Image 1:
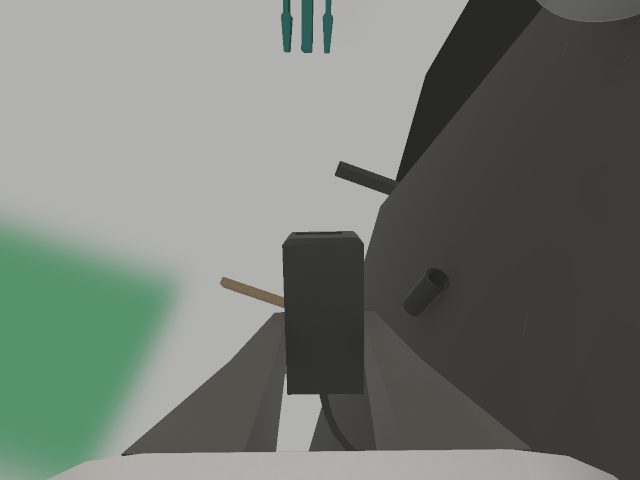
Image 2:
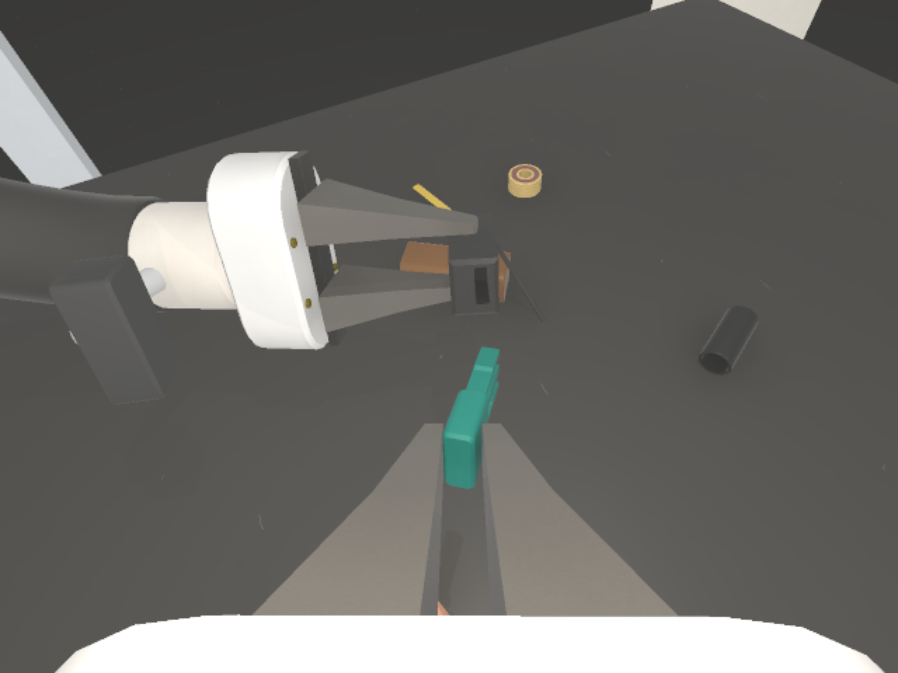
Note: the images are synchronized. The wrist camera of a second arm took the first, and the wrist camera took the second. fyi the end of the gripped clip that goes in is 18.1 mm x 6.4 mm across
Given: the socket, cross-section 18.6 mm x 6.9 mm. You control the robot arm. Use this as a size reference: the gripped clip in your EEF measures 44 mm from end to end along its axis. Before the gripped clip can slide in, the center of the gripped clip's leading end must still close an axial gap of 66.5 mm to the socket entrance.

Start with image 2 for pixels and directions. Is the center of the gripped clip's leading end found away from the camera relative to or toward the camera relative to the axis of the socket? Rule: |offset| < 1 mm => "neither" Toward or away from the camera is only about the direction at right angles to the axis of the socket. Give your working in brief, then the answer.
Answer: Image 2: tip at (490, 366), socket at (482, 286)
Image 1: tip at (307, 52), socket at (318, 233)
Let g be the gap along the axis, d the offset away from image 2's camera, and s the offset to the right in image 2
s ≈ -0.3 mm
In image 2 it looks 27.8 mm out along the axis: 0.46 g + 0.89 d = 27.8
In image 1 it looks 65.9 mm out along the axis: 0.99 g + 0.01 d + 0.13 s = 65.9
Solving: g = 66.6 mm, d = -3.2 mm
So: toward
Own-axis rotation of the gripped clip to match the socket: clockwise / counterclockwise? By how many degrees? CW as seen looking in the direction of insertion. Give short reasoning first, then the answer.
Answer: Across its tip, its midline runs from (481, 365) to (499, 368)
Matched to the socket, that would run from (481, 365) to (499, 367)
So it's rolled about 2° clockwise
So: counterclockwise, 2°
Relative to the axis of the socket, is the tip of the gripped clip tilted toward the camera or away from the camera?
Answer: toward
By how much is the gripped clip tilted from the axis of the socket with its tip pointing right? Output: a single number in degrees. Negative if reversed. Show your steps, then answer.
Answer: Tip at (490, 366)
30 mm back along its center line: (469, 428)
If it were straight, that would be at (496, 426)
The difference has a component of 26.7 px left
At about 3.36 px/mm, that's 26.7 / 3.36 = 7.9 mm
Its back end leans asin(7.9 / 30) = 15° that way, so its tip points right
So: 15
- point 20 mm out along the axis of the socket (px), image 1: (317, 181)
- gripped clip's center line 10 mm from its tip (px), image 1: (307, 20)
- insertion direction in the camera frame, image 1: [0.02, 0.99, 0.15]
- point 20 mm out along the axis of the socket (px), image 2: (484, 307)
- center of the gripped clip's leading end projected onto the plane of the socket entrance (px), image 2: (481, 280)
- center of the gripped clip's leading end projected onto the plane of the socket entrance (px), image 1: (311, 233)
